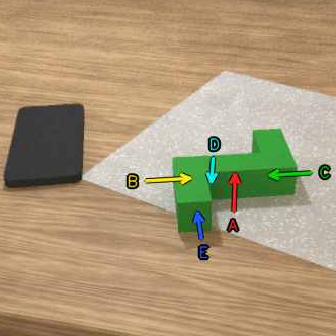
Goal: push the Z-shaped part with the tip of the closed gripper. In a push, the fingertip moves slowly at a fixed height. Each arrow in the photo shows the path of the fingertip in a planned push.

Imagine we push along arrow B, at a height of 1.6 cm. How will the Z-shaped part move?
It slides along with almost no turn.
